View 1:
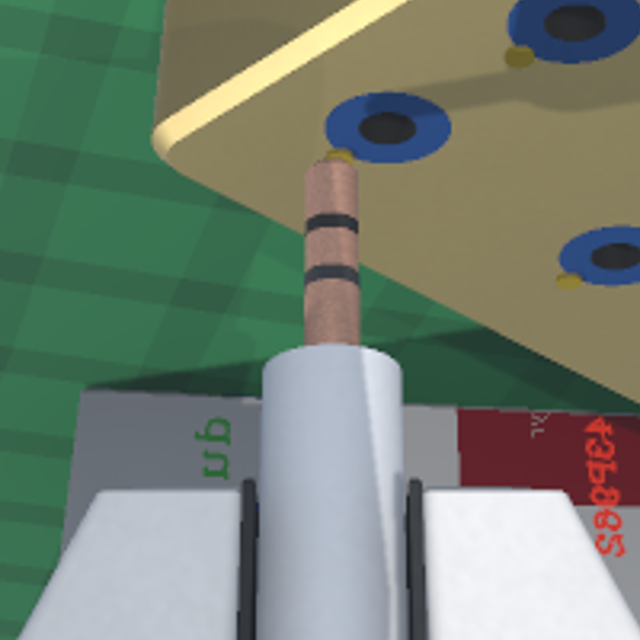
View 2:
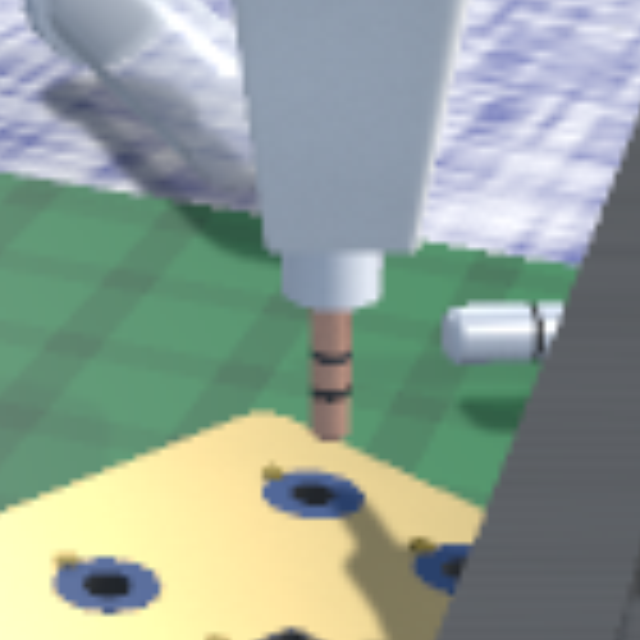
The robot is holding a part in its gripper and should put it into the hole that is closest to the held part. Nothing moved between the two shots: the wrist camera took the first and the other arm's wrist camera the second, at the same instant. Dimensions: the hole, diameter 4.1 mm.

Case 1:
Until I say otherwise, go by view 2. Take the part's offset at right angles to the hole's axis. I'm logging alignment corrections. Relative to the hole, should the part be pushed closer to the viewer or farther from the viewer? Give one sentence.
It should be pushed closer to the viewer.

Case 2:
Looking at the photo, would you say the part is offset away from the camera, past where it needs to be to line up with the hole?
Yes

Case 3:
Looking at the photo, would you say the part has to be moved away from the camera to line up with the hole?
No

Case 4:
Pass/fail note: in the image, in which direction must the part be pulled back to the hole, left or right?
Left

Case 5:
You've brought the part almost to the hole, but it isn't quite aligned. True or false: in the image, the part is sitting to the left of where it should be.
False

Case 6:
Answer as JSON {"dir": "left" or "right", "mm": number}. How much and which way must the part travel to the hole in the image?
{"dir": "left", "mm": 1}

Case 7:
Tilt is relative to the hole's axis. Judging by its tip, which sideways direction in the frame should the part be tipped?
Left

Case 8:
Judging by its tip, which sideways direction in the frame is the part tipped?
Right

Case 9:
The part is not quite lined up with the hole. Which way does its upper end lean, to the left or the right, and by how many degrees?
To the left, 3°
